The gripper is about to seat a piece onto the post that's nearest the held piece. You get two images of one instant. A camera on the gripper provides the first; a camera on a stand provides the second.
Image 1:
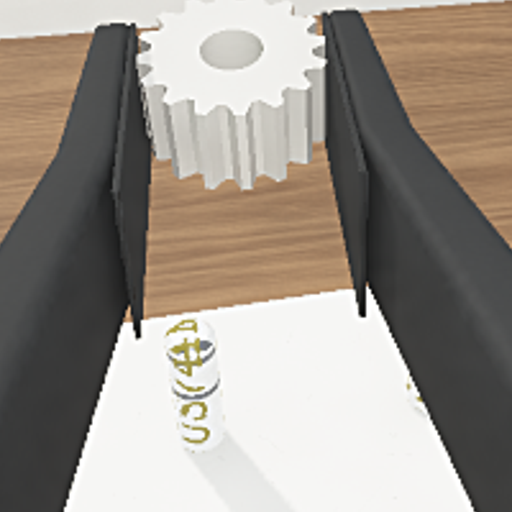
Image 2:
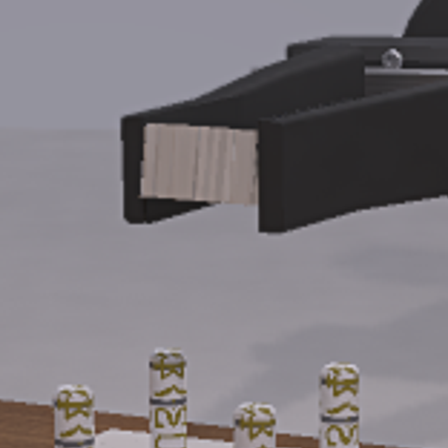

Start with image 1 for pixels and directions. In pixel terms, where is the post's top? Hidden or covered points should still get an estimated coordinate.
[189, 332]
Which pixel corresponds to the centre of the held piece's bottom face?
[238, 123]
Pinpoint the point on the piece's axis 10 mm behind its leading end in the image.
[233, 70]
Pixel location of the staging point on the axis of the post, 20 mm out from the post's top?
[178, 239]
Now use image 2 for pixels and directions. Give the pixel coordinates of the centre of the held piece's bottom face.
[205, 201]
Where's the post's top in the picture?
[255, 406]
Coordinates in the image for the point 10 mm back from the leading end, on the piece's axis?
[210, 149]
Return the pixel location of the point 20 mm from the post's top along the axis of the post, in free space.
[254, 305]
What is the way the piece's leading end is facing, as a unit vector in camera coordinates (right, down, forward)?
[-0.08, 0.99, 0.13]
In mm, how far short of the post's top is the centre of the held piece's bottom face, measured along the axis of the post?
40 mm
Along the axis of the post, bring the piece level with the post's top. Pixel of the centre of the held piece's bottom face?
[207, 401]
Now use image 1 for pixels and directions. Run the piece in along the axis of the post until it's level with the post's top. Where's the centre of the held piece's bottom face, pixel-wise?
[252, 321]
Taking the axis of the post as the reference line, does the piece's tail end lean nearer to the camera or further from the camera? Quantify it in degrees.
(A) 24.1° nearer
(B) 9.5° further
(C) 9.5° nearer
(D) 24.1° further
C
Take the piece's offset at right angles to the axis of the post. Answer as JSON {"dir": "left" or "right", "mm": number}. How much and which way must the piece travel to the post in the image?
{"dir": "left", "mm": 10}
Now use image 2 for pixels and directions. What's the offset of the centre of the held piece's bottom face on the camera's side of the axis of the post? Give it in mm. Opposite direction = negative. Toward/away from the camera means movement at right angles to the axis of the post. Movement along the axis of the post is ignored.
-4
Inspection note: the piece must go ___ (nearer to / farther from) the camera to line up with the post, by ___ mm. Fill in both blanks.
Nearer to, 4 mm
